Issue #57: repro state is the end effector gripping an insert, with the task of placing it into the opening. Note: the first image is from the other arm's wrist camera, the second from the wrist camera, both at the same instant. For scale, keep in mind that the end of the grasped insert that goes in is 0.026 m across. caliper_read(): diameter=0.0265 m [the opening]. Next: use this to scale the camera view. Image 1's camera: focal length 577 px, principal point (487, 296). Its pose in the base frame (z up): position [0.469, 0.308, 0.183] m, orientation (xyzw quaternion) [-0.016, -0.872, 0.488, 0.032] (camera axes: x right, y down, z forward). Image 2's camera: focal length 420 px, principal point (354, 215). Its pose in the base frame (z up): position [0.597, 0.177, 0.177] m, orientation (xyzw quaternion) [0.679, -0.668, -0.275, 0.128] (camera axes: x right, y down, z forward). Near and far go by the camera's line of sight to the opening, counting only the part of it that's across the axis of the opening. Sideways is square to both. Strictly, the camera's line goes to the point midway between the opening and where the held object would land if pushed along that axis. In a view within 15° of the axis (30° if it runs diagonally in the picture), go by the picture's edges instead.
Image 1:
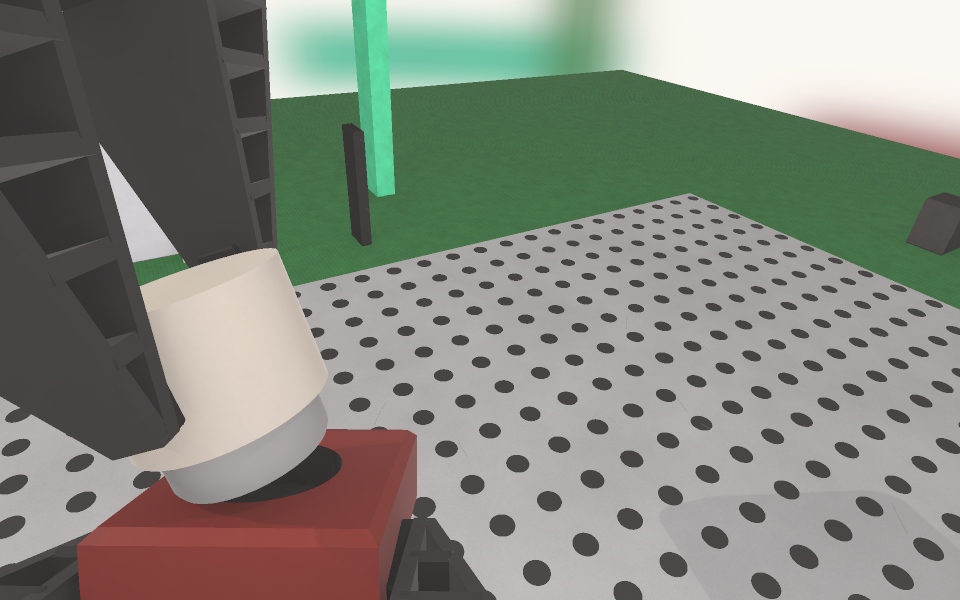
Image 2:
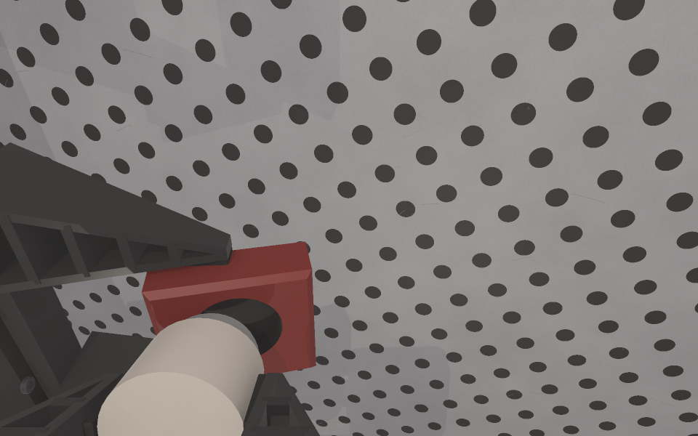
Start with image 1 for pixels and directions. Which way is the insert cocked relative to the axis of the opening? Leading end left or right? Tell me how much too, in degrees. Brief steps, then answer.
Leading end at (256, 452)
30 mm back along its center line: (177, 291)
If it were straight, that would be at (250, 276)
The difference has a component of 71.5 px left
At about 6.96 px/mm, that's 71.5 / 6.96 = 10.3 mm
Its rear end leans asin(10.3 / 30) = 20° that way, so its leading end points right
Answer: right, 20 degrees
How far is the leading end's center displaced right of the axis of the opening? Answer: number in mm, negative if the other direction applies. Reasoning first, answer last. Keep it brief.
Leading end at (256, 452), opening at (267, 468)
Gap along the axis ≈ 5.6 mm
Pushed straight in, it lands at (257, 484)
Its miss has a component of 10.8 px left
Scale that way ≈ 6.14 px/mm
Offset = 10.8 / 6.14 = 1.8 mm
Answer: -1.8
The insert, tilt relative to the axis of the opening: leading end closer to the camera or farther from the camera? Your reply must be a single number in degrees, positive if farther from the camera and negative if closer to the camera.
5
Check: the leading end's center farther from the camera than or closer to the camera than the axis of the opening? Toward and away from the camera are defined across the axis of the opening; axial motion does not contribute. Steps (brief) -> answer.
Image 1: leading end at (256, 452), opening at (267, 468)
Image 2: leading end at (214, 351), opening at (237, 331)
Let g be the gap along the axis, d the offset away from image 1's camera, and s the offset to the right in image 1
s ≈ -1.8 mm
In image 1 it looks 2.8 mm out along the axis: 0.93 g + 0.37 d = 2.8
In image 2 it looks -6.5 mm across the axis (right is positive): 0.88 d + 0.47 s = -6.5
Solving: g = 5.6 mm, d = -6.4 mm
Answer: closer
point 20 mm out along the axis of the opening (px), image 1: (264, 360)
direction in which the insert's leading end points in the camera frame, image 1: [0.27, 0.91, 0.31]
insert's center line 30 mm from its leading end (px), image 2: (173, 431)
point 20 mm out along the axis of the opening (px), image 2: (238, 388)
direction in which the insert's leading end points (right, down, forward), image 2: [-0.02, -0.27, 0.96]
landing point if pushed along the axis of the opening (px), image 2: (215, 336)
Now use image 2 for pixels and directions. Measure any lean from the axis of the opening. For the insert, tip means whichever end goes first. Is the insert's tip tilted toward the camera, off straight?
No.
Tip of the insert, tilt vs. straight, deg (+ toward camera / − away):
-15°
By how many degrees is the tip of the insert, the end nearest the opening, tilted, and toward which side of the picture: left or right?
14° to the right
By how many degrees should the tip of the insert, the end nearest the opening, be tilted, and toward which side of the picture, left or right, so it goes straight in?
14° to the left
